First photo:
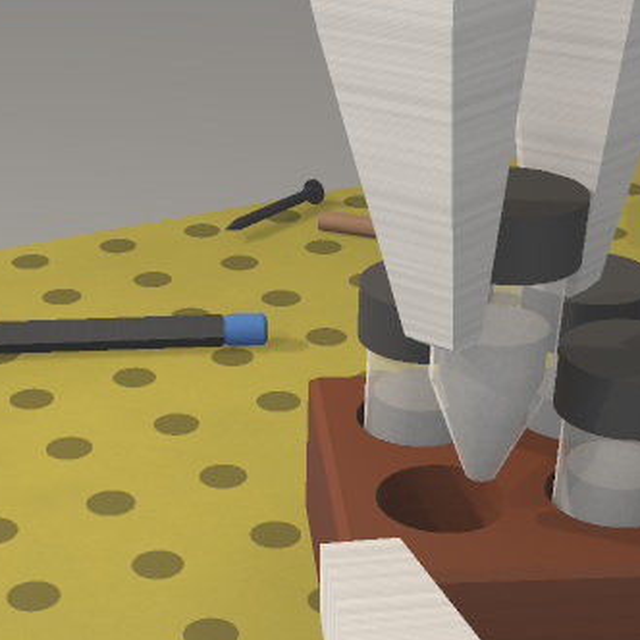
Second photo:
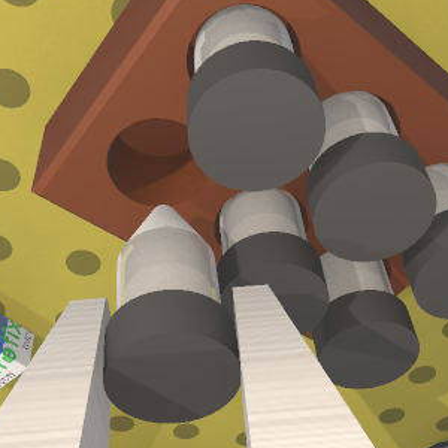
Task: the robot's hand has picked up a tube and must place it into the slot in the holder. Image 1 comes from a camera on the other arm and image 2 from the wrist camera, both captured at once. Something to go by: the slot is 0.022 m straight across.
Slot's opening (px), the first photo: x=441, y=497
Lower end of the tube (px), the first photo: x=480, y=474
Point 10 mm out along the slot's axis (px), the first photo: x=446, y=445
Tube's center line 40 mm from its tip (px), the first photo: x=505, y=233
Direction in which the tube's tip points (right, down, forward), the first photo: [0.00, 0.84, 0.55]
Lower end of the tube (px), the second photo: x=163, y=214
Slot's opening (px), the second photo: x=159, y=164
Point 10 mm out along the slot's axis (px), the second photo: x=159, y=192
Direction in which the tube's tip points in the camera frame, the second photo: [-0.11, -0.69, 0.71]
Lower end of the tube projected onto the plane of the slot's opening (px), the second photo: x=163, y=193
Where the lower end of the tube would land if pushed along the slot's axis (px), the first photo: x=476, y=514

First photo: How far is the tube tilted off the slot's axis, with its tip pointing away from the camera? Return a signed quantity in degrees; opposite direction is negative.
-2

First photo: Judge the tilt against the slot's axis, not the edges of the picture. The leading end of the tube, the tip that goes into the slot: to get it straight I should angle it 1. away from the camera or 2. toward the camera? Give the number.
1

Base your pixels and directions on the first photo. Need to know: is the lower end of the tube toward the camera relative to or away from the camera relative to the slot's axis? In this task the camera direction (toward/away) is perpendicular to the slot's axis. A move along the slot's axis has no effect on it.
Toward

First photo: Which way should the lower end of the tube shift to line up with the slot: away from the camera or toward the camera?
Away

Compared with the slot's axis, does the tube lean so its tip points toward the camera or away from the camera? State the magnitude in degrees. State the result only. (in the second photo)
Away, 1 deg

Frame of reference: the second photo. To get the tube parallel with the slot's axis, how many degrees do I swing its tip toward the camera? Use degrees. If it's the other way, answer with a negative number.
1
